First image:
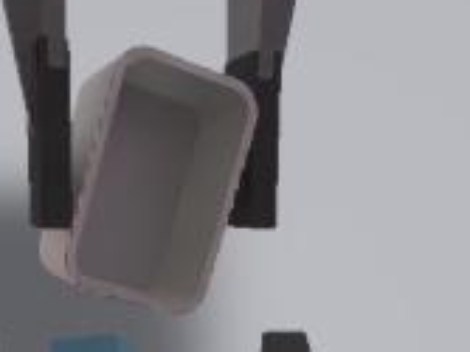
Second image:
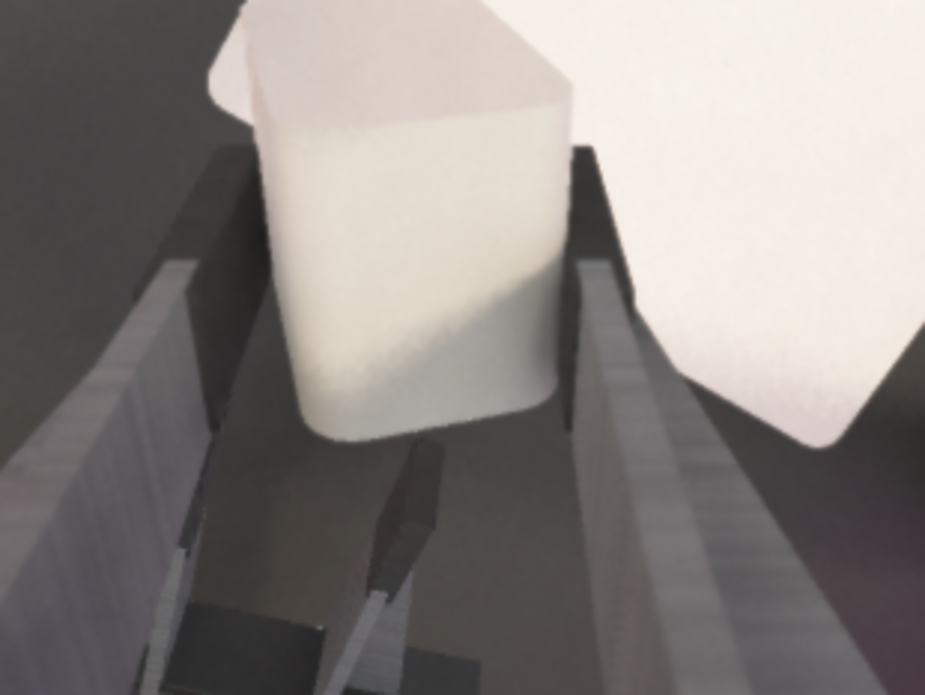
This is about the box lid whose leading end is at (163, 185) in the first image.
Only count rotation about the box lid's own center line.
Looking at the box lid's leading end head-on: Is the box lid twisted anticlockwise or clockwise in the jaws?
Clockwise
